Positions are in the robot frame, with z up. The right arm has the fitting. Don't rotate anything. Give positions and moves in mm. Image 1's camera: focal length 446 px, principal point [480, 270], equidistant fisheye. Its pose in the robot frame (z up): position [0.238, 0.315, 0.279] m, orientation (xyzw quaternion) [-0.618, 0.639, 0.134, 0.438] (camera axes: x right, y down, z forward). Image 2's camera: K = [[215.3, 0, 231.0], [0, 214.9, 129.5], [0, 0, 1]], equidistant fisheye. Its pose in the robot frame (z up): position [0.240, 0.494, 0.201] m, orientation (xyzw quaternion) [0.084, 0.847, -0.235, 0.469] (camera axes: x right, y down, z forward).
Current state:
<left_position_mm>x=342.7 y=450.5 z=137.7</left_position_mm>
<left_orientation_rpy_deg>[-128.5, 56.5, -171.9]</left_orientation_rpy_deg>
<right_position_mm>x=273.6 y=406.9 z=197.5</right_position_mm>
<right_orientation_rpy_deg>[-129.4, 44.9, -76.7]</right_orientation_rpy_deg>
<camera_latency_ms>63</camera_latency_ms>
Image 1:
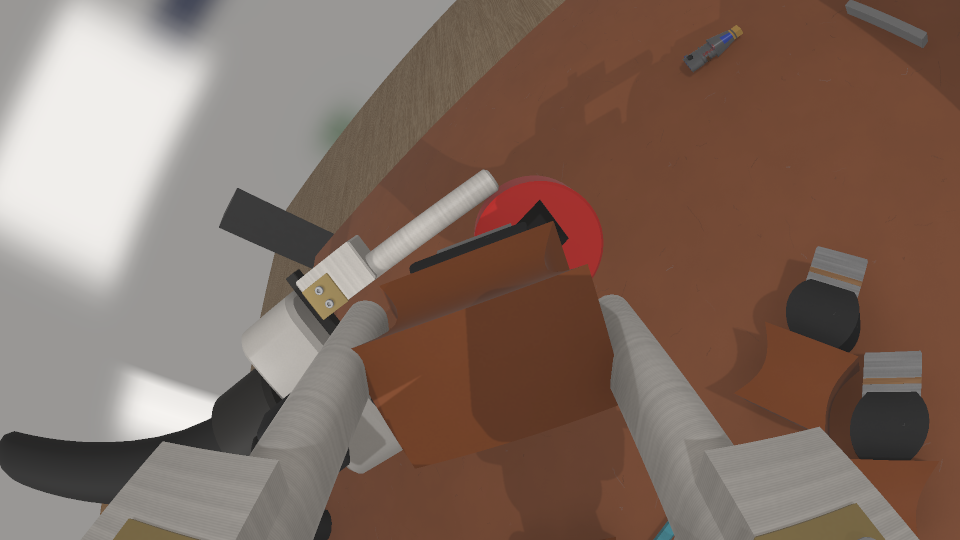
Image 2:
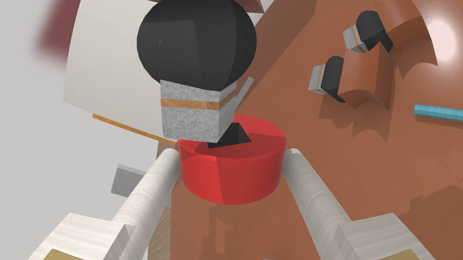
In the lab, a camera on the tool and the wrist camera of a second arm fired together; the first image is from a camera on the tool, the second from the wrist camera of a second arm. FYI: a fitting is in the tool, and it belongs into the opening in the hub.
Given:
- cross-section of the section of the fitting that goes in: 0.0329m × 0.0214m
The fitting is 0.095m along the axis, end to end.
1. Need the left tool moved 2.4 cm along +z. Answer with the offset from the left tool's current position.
x=0.0 y=0.0 z=24.0
